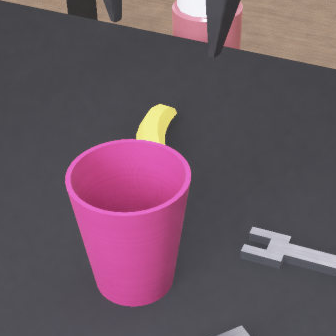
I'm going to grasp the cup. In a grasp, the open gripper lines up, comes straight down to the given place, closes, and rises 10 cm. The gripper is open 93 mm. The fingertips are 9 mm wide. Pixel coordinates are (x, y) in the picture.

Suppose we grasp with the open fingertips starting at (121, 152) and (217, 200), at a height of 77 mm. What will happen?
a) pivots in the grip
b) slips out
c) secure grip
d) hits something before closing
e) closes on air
b
